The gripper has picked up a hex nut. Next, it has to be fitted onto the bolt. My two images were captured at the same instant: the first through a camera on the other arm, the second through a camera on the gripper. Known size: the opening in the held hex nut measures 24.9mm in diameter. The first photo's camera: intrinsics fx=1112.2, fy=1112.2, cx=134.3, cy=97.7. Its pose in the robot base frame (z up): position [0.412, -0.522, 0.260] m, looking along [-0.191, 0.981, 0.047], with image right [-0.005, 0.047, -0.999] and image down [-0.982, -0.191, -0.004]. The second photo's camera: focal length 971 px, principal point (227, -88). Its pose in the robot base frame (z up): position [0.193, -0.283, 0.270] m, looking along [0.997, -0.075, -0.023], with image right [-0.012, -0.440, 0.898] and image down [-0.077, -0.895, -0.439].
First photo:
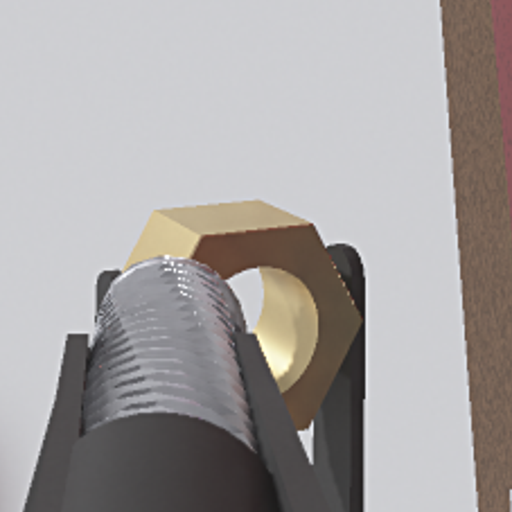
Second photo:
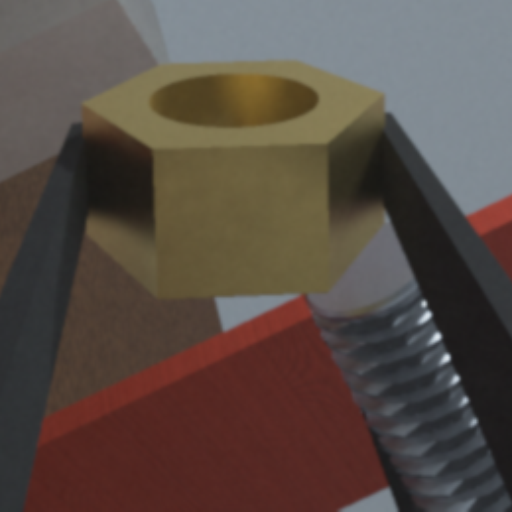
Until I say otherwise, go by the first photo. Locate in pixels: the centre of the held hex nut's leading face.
(257, 336)
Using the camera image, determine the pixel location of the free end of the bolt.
(171, 325)
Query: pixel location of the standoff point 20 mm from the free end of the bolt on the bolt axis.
(172, 288)
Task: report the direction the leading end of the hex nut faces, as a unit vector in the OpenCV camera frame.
[0.38, 0.13, -0.92]
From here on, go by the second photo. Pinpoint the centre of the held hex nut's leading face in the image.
(236, 230)
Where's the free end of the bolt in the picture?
(367, 263)
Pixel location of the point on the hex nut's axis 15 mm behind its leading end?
(234, 133)
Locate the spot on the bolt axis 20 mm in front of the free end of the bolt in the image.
(314, 156)
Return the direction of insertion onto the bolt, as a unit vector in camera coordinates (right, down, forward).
[0.44, 0.89, 0.14]
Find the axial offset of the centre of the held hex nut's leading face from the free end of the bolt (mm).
18.2
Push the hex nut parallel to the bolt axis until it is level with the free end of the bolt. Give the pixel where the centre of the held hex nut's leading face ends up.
(289, 331)
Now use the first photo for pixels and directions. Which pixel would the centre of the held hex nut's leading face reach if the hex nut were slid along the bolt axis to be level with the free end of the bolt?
(264, 375)
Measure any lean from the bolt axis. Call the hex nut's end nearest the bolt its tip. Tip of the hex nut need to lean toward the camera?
Yes
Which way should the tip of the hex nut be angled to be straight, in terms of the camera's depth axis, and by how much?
Toward the camera, 3°
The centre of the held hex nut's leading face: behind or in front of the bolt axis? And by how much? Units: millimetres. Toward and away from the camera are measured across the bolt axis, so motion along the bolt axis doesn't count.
9.1 mm behind
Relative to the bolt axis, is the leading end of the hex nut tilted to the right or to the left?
Right
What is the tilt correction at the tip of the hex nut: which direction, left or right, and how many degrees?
Left, 25°
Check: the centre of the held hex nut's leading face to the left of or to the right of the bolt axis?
Right
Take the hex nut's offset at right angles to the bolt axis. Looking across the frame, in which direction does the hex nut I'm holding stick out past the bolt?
To the right.
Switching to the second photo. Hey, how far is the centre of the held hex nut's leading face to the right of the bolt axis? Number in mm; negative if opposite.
-15.6
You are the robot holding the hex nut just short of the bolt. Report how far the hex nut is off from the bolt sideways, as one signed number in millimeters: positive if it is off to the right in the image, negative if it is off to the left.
-15.6 mm
